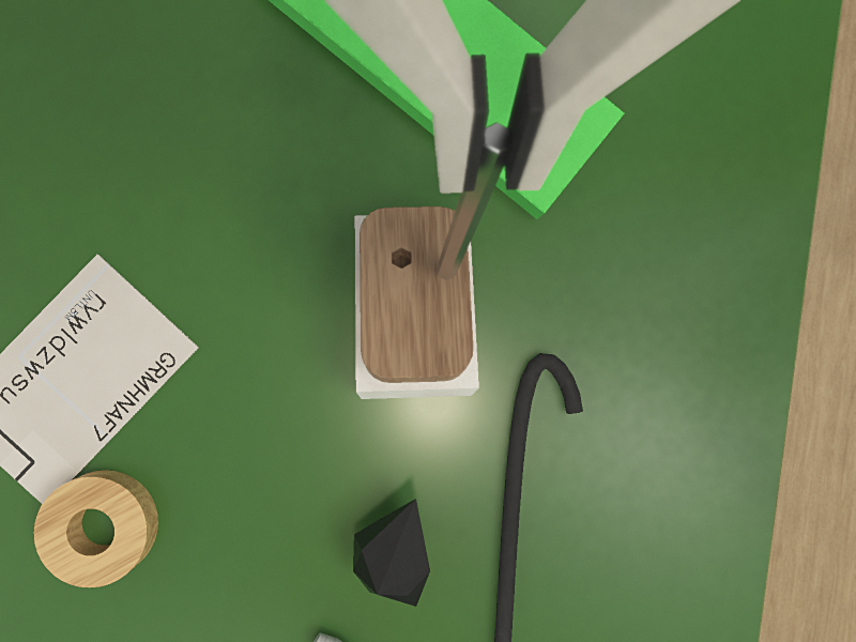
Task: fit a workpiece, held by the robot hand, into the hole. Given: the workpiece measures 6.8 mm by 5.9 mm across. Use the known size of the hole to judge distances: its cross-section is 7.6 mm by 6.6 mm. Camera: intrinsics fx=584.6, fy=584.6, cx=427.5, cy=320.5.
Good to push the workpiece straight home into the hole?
Not yet. Swing the workpiece's rear end 3 degrees to the left, pivoting on its tip. Move the workpiece 15 mm to the left and 5 mm away from the viewer. Then push it straight in.

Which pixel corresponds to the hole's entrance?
(401,258)

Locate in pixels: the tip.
(446,271)

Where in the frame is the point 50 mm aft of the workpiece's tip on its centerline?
(471,206)

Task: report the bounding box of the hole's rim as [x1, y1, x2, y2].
[391, 247, 411, 268]

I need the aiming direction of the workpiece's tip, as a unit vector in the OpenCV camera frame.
[-0.09, 0.23, 0.97]

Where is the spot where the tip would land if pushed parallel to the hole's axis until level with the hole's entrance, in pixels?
(445,276)

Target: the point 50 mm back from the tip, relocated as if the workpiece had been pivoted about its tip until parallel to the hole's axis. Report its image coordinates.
(459,206)

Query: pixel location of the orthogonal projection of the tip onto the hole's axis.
(401,252)
